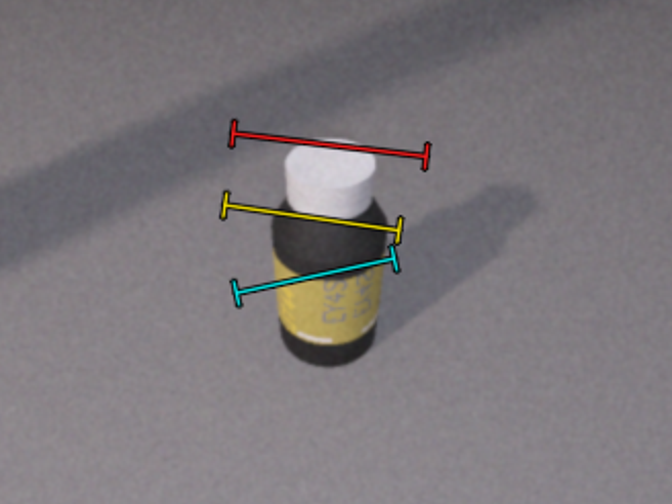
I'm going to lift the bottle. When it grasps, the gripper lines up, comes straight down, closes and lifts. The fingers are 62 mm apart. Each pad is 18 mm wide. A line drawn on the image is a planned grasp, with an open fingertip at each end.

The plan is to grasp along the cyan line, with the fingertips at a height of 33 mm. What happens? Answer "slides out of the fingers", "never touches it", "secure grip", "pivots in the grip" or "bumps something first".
secure grip
